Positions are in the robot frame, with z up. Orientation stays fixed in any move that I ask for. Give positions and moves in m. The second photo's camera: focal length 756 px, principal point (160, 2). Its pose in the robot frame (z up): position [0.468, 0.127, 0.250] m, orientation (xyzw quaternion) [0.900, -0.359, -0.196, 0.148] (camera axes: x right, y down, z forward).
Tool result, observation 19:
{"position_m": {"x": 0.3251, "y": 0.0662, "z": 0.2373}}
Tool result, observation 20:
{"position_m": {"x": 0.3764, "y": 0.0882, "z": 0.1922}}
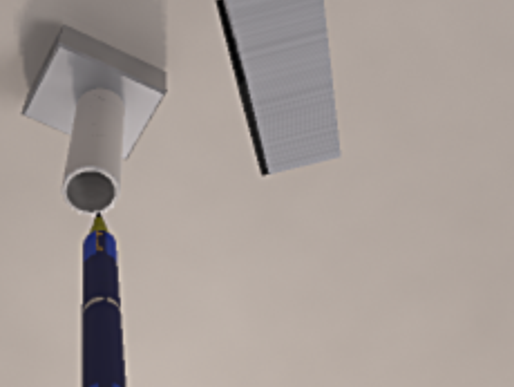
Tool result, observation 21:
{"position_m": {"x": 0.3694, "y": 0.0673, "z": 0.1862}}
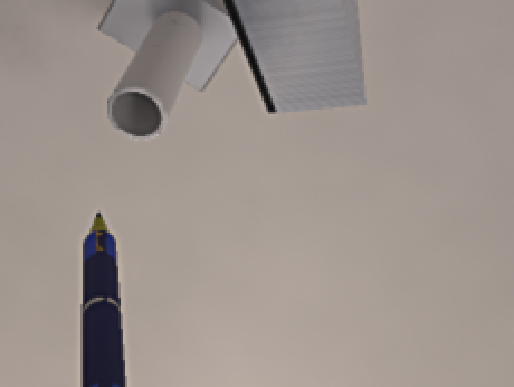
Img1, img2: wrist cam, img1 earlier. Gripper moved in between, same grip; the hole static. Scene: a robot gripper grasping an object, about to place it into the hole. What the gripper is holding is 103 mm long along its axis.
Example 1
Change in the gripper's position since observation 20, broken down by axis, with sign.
{"x": -0.0070, "y": -0.0209, "z": -0.0060}
